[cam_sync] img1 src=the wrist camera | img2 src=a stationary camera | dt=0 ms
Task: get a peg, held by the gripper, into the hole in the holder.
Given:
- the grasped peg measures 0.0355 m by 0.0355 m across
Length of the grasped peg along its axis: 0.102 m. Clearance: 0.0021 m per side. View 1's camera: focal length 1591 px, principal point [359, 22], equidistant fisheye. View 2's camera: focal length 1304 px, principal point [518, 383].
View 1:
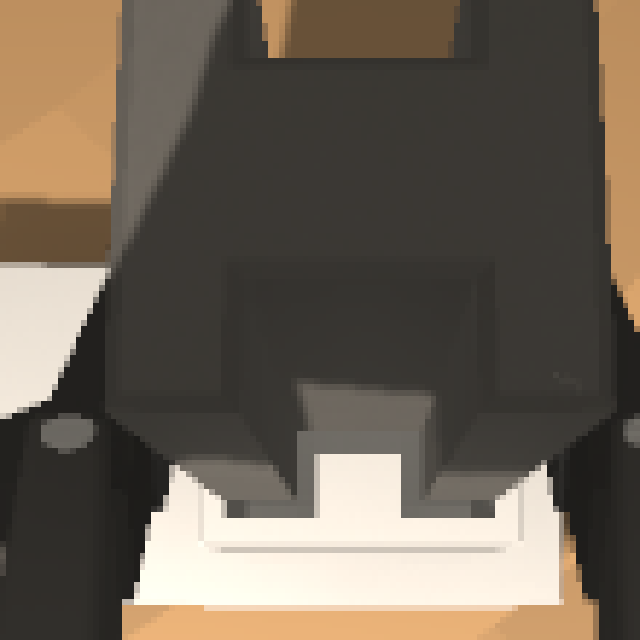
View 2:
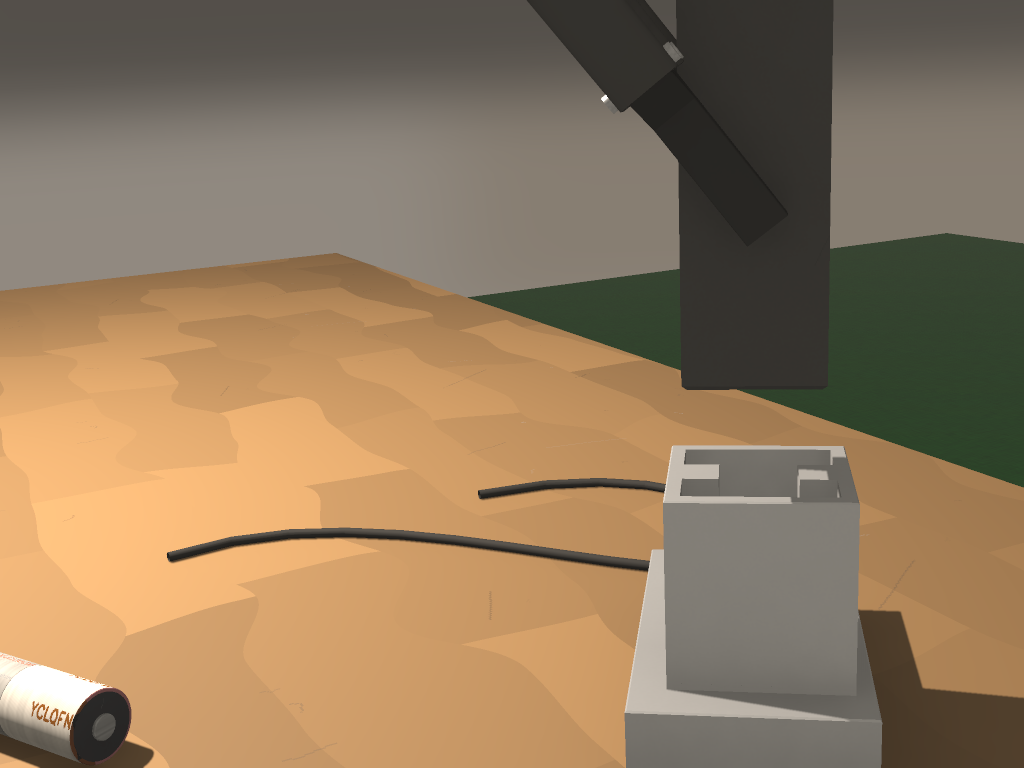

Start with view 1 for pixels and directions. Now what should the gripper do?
It's lined up and straight, so push it straight in.
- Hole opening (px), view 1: [359, 385]
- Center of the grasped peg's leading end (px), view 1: [359, 369]
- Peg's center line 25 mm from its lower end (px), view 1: [359, 339]
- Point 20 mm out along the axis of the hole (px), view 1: [359, 366]
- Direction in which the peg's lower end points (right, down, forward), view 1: [0.00, 0.35, 0.94]
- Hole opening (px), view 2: [758, 471]
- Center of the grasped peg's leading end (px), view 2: [753, 373]
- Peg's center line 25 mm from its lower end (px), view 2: [753, 278]
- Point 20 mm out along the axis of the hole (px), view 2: [758, 398]
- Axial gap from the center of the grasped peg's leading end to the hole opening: 26.8 mm
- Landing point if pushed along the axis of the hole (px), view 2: [753, 471]
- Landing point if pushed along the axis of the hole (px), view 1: [359, 394]
